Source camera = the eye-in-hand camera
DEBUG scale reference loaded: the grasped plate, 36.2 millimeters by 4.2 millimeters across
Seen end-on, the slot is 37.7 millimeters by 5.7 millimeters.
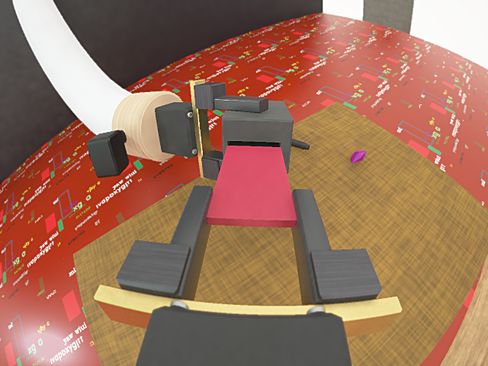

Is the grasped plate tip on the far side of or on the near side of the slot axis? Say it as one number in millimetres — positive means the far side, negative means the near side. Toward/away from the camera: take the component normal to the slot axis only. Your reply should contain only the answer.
0
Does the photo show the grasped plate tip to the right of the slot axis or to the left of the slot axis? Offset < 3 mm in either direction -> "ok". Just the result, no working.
ok
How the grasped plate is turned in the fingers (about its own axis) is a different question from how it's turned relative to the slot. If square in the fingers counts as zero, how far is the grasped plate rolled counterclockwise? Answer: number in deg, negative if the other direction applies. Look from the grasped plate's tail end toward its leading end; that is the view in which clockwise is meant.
0.0
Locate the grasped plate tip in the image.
(254,149)
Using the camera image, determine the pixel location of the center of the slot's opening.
(254,145)
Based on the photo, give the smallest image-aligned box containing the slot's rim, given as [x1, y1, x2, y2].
[227, 140, 281, 150]
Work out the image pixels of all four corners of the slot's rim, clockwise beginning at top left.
(227,140), (281,142), (280,150), (227,148)
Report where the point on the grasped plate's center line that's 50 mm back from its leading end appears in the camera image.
(252,188)
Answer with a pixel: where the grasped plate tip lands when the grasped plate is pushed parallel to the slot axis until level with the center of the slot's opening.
(254,145)
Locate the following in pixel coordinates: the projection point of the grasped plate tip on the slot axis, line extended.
(254,149)
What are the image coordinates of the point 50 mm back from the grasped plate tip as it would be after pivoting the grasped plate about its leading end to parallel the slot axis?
(252,188)
